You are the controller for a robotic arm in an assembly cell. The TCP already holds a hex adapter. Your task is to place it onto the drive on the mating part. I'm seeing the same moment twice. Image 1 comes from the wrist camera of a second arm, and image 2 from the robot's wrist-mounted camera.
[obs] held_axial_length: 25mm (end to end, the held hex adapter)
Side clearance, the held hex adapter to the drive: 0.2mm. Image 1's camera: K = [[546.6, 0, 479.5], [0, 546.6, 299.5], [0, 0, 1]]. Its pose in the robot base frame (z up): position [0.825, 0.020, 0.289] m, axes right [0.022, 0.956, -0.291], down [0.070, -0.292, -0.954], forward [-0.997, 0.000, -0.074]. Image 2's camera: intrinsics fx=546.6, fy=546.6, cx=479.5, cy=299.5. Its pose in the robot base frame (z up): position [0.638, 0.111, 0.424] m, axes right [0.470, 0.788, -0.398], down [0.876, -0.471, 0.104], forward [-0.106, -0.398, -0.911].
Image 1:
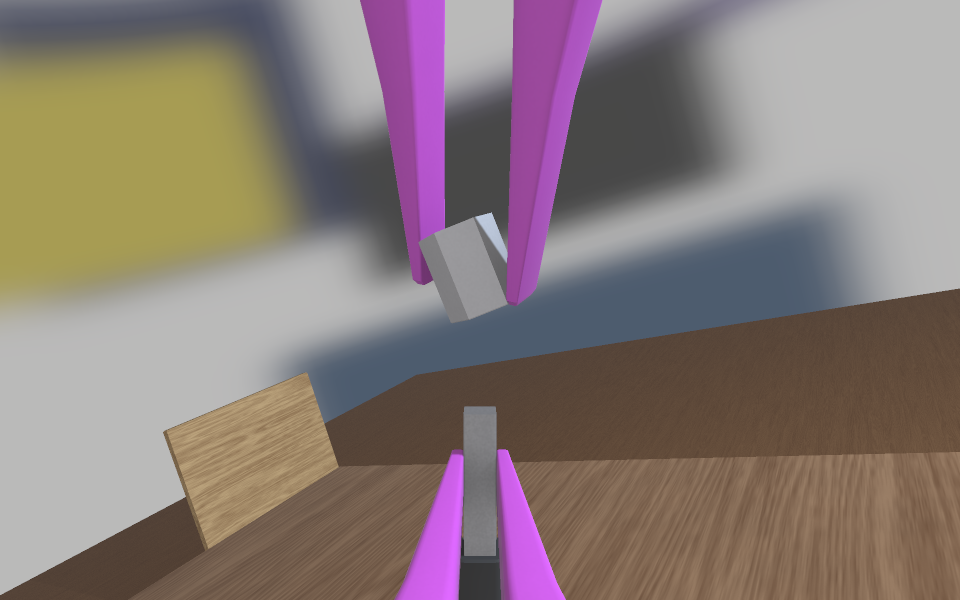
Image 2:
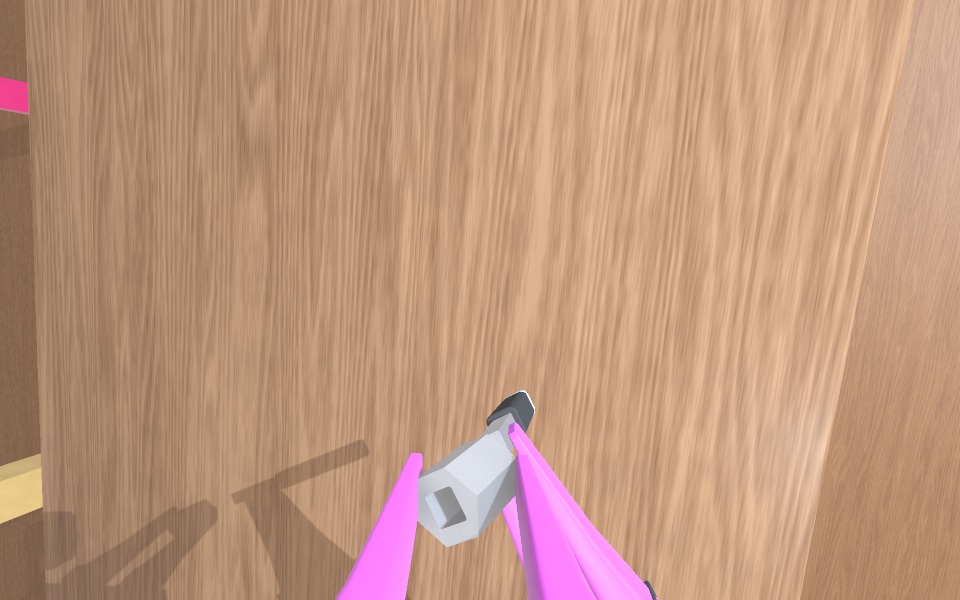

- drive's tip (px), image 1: (480, 410)
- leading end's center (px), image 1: (487, 309)
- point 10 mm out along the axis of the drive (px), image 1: (480, 376)
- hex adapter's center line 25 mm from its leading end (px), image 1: (455, 228)
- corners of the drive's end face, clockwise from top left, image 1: (464, 406), (495, 406), (496, 414), (463, 414)
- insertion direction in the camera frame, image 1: [0.00, 1.00, 0.05]
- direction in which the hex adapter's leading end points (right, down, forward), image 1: [0.37, 0.93, 0.07]
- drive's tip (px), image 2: (493, 447)
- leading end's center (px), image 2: (488, 468)
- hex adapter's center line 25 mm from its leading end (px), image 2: (446, 507)
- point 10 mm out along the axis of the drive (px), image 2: (489, 453)
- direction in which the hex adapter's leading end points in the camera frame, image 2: [0.46, -0.14, 0.87]
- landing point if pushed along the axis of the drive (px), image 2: (500, 447)
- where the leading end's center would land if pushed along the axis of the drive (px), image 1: (487, 411)
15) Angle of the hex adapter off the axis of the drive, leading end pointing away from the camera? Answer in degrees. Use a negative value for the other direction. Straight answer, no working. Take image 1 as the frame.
1.5
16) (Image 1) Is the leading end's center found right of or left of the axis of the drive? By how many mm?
right, 2.2 mm
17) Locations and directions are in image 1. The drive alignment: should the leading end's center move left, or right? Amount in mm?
left, 2.2 mm
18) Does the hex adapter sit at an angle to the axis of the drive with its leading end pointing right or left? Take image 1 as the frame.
right
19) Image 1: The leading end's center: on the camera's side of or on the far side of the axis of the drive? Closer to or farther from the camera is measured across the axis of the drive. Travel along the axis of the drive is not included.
camera's side
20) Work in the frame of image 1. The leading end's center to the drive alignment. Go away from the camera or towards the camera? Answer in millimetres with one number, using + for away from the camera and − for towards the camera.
1.2
